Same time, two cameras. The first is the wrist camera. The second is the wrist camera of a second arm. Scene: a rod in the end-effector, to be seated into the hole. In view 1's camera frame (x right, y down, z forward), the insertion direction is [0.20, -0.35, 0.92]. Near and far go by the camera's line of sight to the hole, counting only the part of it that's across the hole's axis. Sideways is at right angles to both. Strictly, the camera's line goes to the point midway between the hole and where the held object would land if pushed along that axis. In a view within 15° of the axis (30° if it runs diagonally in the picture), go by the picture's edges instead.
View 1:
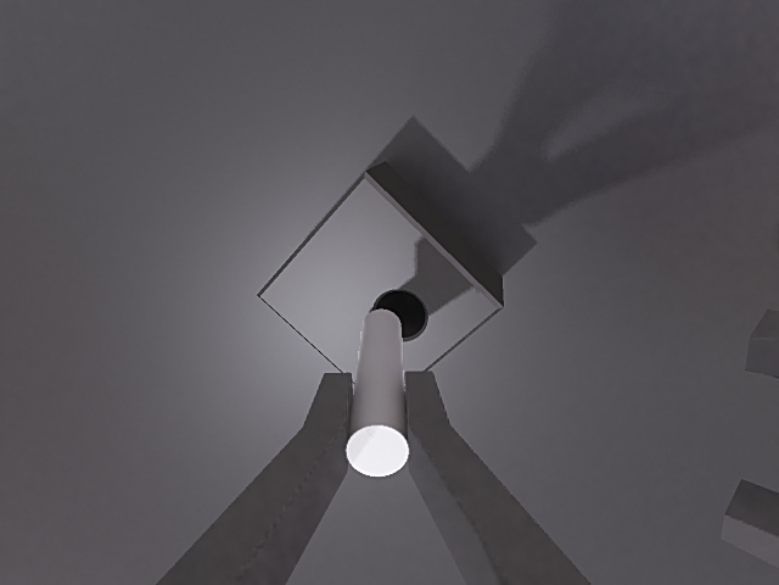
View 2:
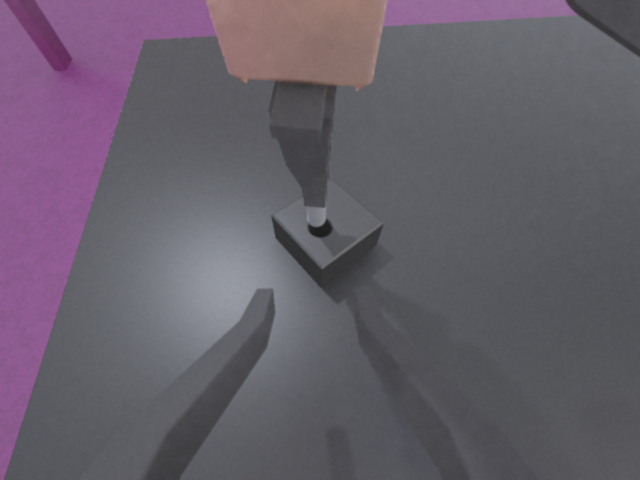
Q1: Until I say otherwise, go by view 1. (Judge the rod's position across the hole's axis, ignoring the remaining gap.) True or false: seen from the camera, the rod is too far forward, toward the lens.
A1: False

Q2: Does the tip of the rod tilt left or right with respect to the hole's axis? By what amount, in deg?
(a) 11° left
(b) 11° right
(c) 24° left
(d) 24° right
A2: a

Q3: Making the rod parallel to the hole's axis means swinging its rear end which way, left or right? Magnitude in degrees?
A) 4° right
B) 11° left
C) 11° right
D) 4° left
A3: B

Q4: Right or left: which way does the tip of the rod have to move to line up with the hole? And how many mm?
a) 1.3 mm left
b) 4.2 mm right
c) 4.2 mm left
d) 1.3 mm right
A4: b

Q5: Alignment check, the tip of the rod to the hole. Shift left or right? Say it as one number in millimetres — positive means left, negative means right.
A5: -4.2

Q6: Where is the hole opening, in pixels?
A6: (399, 316)

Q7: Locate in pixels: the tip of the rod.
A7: (381, 327)

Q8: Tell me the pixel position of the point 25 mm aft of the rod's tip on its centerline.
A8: (380, 360)

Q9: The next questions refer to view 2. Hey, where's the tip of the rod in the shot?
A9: (316, 218)

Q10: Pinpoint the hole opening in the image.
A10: (320, 227)

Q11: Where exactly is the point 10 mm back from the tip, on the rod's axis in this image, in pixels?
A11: (316, 212)

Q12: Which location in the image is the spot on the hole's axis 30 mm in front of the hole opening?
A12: (321, 202)

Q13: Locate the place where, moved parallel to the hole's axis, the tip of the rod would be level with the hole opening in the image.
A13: (316, 220)

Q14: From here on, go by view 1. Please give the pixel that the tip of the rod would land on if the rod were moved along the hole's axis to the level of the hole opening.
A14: (383, 324)
